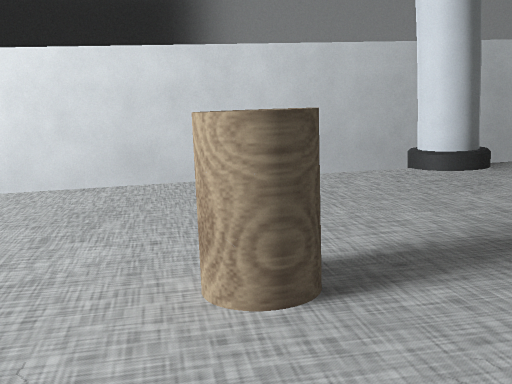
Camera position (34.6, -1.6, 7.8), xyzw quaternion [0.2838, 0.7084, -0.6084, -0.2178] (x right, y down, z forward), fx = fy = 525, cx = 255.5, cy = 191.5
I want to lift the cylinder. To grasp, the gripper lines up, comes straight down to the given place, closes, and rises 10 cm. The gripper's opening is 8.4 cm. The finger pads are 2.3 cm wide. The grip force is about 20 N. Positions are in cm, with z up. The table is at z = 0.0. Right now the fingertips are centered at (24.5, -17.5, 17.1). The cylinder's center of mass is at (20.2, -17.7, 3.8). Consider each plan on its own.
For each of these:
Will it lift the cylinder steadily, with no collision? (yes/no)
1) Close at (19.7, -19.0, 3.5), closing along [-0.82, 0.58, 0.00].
yes
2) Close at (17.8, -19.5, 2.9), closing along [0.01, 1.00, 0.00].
no
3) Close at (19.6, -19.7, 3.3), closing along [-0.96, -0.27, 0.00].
yes
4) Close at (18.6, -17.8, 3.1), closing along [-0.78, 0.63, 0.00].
yes
